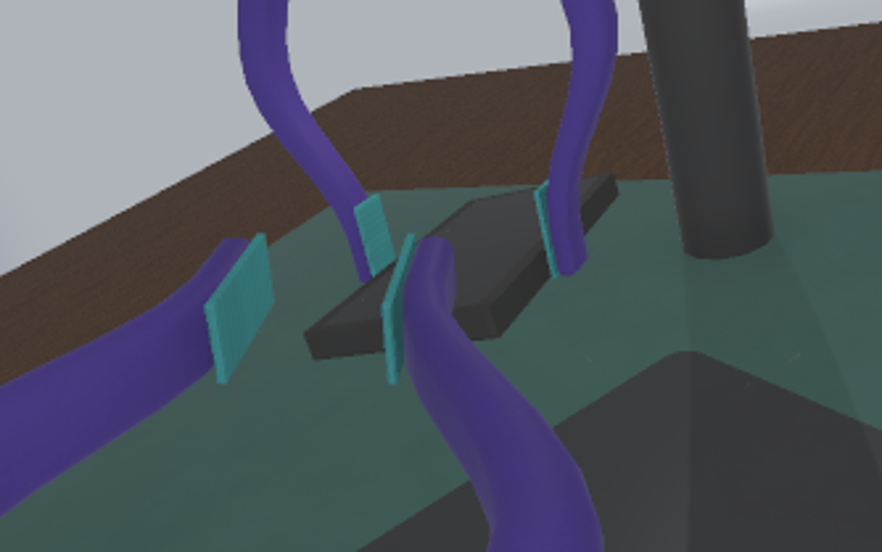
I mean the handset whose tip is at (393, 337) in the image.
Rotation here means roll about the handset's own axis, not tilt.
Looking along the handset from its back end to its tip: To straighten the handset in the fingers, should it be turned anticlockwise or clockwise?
Anticlockwise

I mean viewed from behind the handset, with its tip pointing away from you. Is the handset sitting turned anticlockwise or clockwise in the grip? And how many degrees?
Clockwise, 5.5°

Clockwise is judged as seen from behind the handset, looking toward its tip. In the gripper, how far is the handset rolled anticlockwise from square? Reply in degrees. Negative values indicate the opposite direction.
-5.5

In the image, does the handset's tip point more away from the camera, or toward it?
Toward
